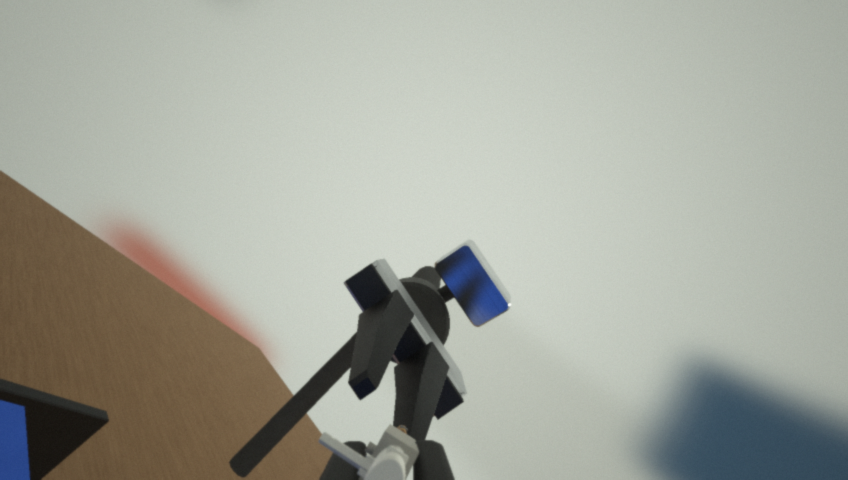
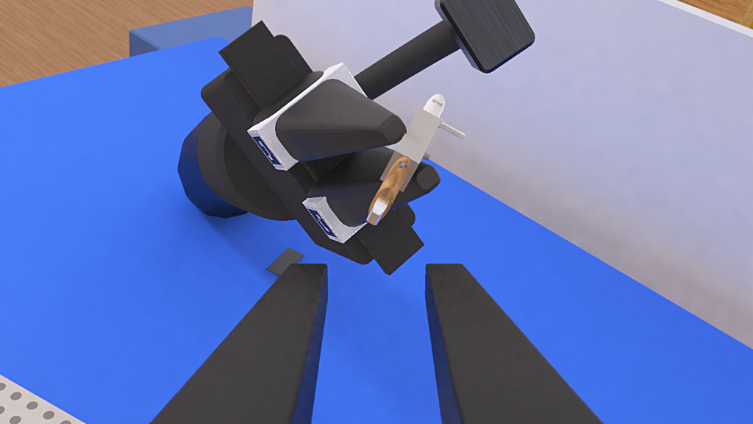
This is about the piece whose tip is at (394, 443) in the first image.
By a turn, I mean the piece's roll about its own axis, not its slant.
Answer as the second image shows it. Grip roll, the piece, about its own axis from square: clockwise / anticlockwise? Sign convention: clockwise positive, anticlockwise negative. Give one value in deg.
-29

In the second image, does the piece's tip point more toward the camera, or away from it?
toward
